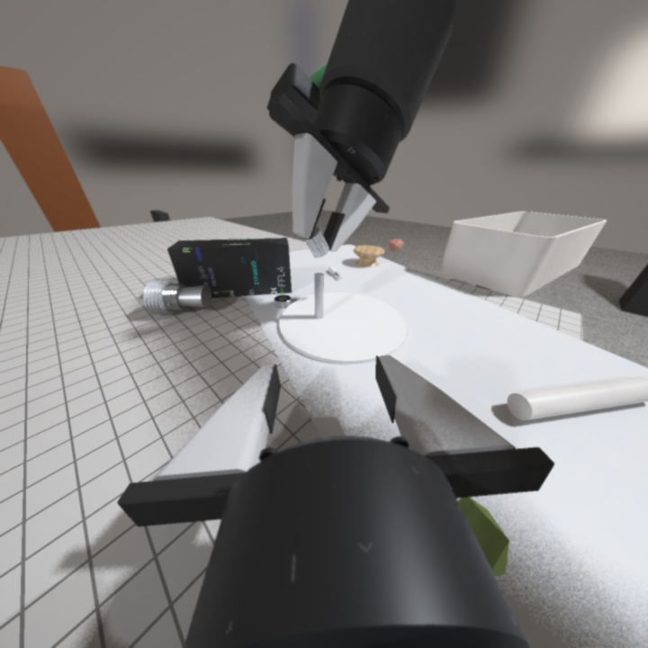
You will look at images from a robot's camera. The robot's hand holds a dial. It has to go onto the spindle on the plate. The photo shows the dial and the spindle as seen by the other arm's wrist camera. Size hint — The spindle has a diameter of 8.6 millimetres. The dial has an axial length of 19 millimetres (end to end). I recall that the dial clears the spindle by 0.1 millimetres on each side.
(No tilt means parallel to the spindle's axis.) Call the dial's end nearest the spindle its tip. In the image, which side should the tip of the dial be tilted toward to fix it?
Left

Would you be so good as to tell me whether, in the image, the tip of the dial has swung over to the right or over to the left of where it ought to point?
It has swung 24° over to the right.

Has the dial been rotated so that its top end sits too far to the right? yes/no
no

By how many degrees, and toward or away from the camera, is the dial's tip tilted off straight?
22 degrees, away from the camera.

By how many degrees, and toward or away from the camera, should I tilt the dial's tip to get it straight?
22 degrees, toward the camera.

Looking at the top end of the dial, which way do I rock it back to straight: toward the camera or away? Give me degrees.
Away from the camera, 22°

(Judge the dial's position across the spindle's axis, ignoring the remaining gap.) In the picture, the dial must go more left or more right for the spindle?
More left

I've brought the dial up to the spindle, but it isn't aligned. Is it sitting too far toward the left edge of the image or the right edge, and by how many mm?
The right edge, 2 mm
